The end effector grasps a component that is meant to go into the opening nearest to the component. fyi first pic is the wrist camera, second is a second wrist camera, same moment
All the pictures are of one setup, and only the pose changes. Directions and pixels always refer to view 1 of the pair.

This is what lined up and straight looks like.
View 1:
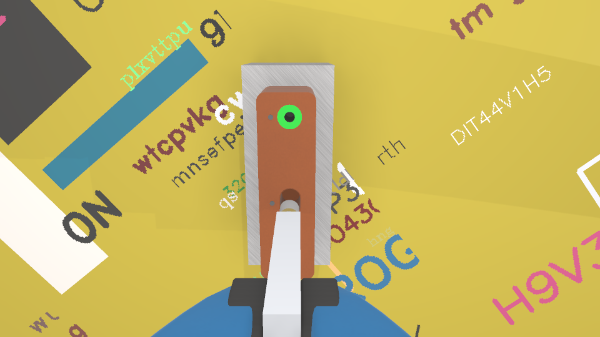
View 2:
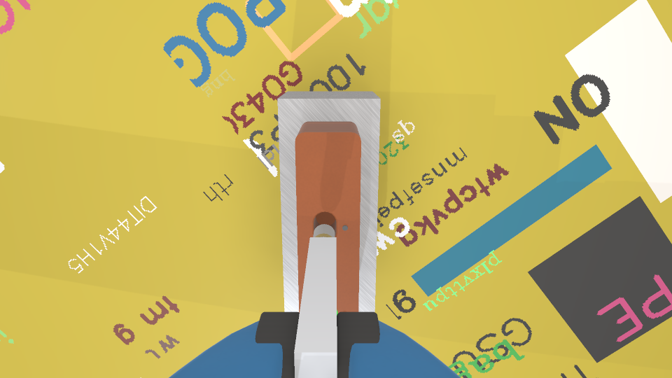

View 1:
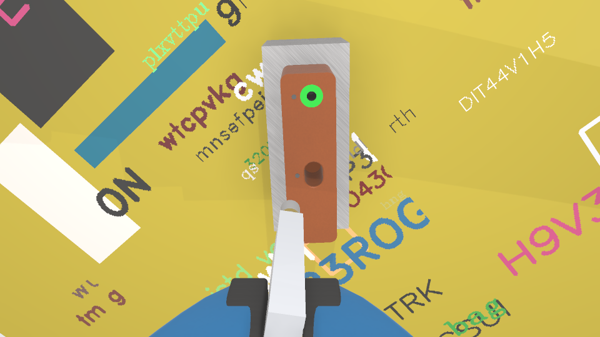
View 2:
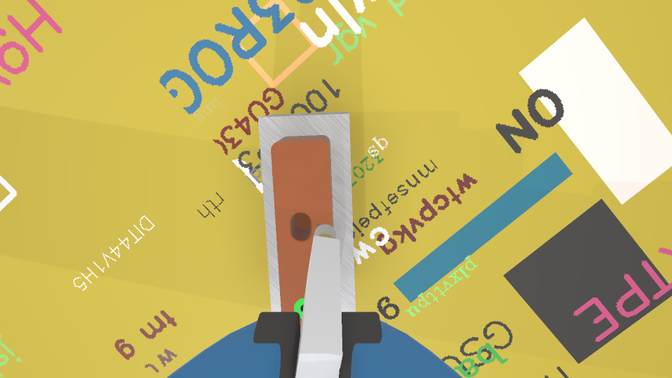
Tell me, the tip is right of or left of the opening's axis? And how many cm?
left, 1.07 cm
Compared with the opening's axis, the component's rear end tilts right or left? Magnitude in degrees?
0°
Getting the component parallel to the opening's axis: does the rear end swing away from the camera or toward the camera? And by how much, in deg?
away, 5°
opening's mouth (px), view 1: [313, 174]

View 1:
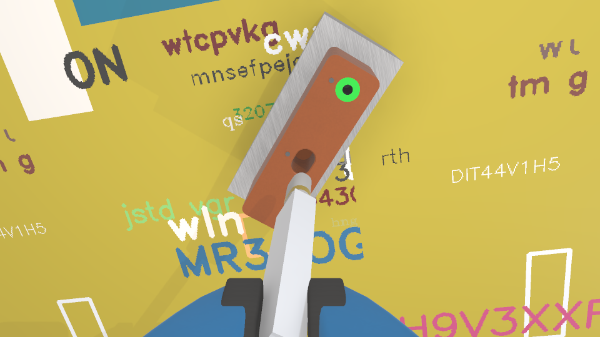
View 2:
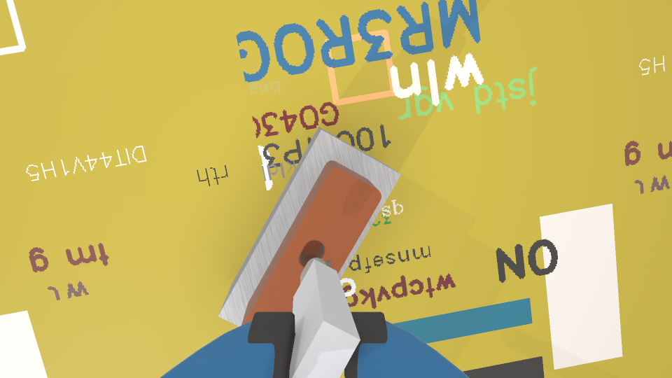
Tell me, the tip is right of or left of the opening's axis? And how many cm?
left, 0.01 cm
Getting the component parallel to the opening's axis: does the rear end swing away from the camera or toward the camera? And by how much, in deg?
toward, 6°
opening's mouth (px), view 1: [302, 162]

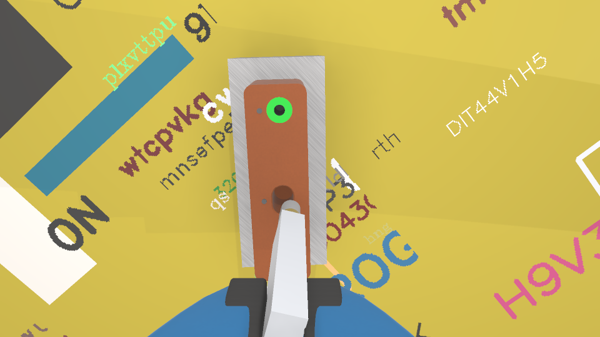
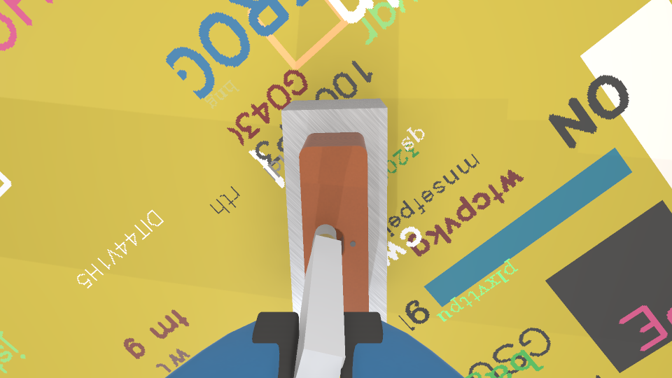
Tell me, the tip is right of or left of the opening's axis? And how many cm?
right, 0.27 cm
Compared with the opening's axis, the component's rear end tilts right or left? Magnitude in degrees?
left, 1°
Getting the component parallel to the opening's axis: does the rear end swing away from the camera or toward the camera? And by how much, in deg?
0°
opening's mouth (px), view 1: [283, 200]
